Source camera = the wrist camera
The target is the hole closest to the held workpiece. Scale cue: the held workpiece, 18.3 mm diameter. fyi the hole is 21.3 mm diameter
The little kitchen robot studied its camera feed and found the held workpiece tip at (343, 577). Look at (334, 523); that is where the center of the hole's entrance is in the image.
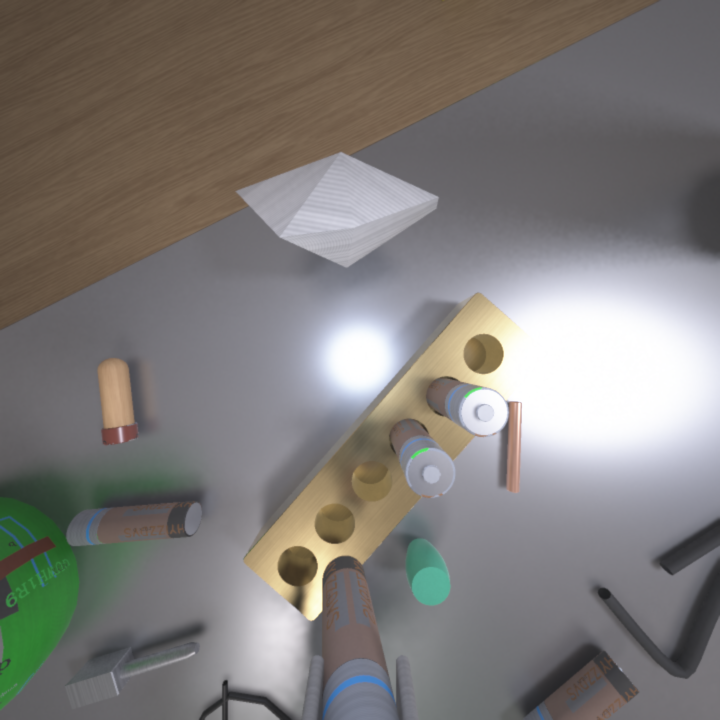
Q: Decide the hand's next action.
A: Swing the held workpiece's rear end 7° left and 8° away from the camera, pivoting on its tip. Shift the held workpiece 7.0 mm left and 6.8 mm toward the camera. Then guide it straight in.
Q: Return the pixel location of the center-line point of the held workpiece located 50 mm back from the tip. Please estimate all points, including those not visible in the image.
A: (358, 707)
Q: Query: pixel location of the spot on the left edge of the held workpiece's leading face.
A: (322, 577)
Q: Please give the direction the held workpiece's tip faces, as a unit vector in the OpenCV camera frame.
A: [-0.13, 0.12, 0.98]
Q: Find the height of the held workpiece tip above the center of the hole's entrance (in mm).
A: 26.5 mm
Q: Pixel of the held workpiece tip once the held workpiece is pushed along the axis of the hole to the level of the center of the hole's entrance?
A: (346, 538)
